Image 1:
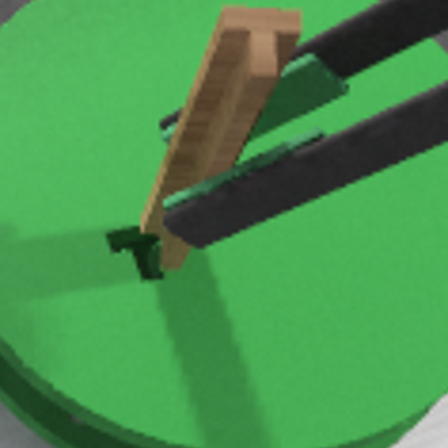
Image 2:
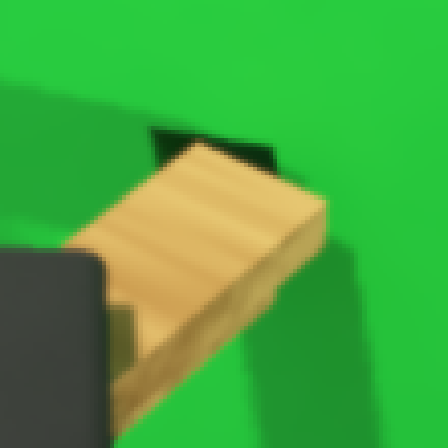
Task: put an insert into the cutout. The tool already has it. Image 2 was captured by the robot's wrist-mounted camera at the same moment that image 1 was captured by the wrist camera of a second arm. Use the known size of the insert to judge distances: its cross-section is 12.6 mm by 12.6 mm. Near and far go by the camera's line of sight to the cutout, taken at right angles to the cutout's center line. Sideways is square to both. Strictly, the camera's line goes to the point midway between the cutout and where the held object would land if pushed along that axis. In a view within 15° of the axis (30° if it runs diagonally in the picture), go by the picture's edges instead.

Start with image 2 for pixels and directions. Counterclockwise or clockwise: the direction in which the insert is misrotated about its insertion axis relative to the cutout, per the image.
clockwise

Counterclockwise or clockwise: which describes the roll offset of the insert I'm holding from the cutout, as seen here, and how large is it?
Clockwise, 17°.

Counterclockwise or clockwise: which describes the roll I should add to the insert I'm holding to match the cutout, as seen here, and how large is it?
Counterclockwise, 17°.

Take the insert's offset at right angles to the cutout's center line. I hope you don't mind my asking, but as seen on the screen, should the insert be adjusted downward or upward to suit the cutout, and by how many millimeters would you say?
Upward, 3.4 mm

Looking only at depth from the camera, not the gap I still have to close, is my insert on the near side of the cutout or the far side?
It's on the near side.

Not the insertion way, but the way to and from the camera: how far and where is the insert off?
4.4 mm too close to the camera

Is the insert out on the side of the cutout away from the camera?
No

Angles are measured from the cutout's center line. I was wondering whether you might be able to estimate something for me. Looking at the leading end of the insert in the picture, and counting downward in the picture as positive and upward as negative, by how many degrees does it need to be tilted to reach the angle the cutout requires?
+3°

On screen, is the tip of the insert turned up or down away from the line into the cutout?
up

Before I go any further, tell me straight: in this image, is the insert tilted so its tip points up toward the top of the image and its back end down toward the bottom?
Yes
